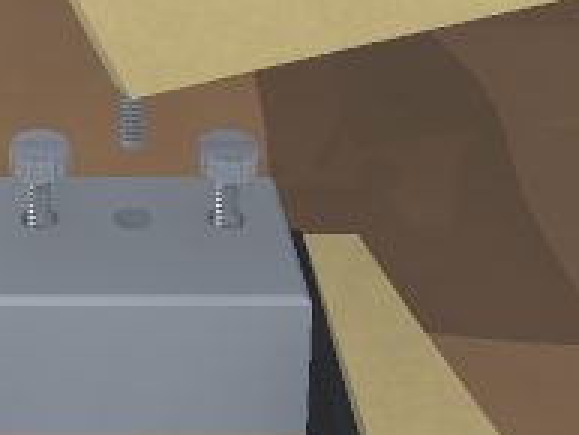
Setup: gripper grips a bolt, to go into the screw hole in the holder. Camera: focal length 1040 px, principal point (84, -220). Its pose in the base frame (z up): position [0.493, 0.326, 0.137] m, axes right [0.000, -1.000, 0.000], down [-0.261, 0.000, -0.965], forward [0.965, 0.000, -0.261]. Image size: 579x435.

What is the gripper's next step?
It's lined up and straight, so guide it straight in.

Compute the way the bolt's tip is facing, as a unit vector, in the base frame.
[-0.07, -0.01, -1.00]

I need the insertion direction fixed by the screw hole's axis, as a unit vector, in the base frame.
[-0.07, 0.00, -1.00]

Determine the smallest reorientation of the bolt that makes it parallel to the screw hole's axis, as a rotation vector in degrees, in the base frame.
[1, 0, 0]
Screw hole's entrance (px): (132, 218)
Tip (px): (132, 142)
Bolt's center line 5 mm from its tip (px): (132, 103)
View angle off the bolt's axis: 60 degrees
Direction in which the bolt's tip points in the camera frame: [0.01, 0.98, 0.19]

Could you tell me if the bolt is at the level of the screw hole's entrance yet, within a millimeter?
No
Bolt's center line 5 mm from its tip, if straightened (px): (132, 103)
